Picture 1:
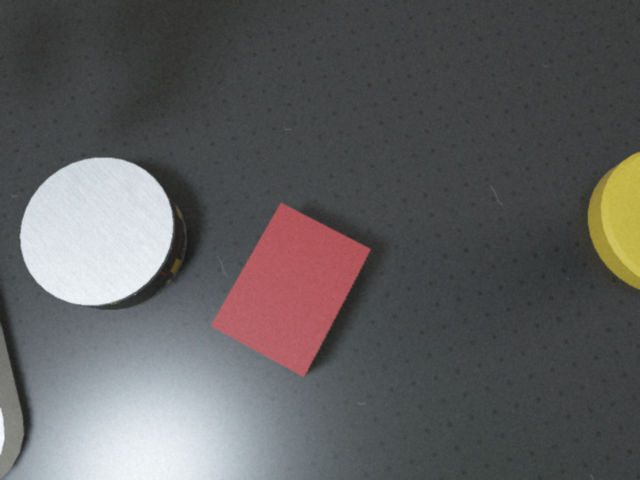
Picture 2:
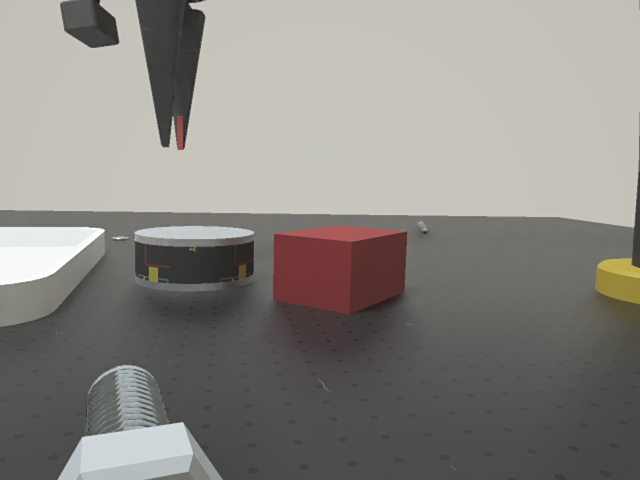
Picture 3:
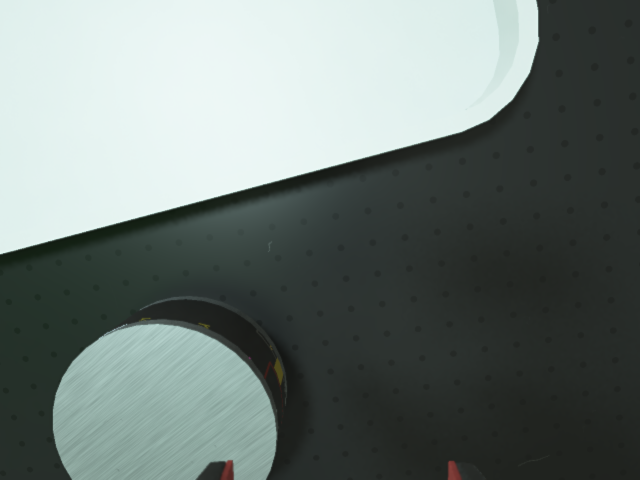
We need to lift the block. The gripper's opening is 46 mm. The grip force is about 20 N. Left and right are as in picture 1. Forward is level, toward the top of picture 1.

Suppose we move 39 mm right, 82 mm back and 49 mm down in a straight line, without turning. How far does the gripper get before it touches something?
All the way
